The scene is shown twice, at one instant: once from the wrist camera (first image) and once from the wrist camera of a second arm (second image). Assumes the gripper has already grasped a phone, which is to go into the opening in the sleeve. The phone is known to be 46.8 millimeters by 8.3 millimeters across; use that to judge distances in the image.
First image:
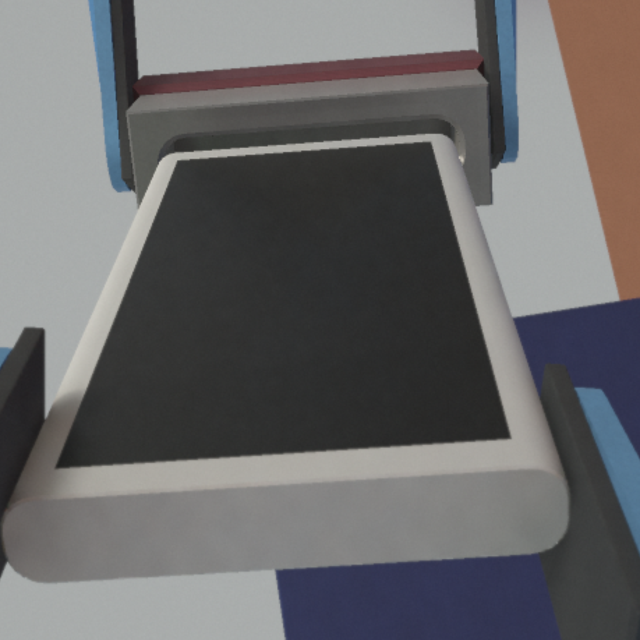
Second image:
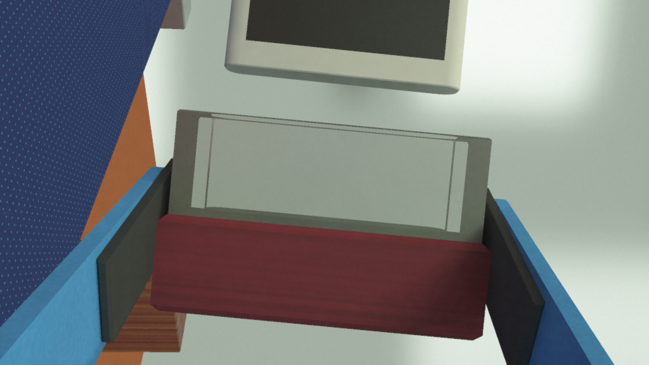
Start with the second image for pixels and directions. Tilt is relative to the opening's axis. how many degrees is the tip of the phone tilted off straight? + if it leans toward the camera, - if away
+4°
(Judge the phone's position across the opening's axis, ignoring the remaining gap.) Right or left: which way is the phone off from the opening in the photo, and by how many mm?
Right, 1 mm
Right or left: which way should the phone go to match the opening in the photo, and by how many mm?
Left, 1 mm
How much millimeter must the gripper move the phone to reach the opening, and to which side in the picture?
1 mm to the left
